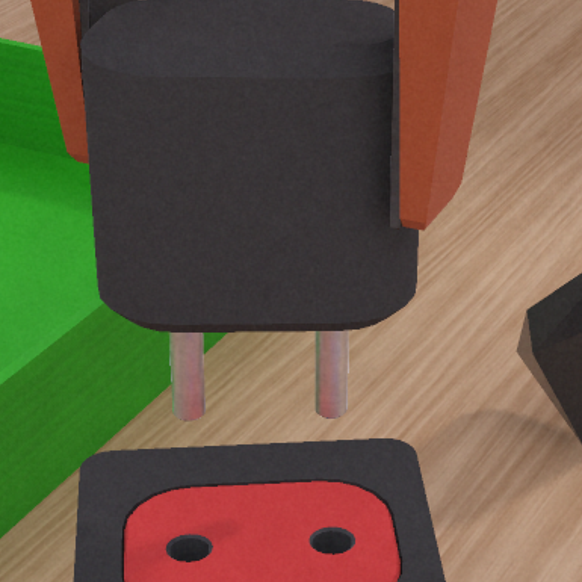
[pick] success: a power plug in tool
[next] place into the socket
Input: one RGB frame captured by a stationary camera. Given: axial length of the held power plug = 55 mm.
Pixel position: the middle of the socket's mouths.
(261, 544)

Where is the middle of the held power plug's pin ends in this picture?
(260, 413)

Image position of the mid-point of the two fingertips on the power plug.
(262, 179)

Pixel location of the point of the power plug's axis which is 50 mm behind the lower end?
(254, 58)

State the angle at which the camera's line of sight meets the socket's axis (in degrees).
54°

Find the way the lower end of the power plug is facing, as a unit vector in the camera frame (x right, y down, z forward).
[-0.03, 0.83, 0.55]

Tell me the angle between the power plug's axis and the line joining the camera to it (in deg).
57°

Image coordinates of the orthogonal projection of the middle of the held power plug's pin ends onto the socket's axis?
(258, 460)

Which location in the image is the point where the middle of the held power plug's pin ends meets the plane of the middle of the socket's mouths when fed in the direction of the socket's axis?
(262, 495)

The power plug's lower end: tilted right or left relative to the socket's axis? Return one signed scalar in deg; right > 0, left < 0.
0

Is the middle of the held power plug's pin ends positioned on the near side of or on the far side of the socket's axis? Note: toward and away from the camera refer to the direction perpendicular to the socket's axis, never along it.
Far side

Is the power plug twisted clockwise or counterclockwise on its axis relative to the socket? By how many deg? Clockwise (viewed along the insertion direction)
Clockwise, 2°

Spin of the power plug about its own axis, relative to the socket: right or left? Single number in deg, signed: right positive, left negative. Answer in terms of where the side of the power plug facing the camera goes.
-2

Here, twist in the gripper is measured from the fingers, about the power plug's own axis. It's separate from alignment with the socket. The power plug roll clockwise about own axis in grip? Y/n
No

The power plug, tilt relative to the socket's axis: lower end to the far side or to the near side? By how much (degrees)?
0°
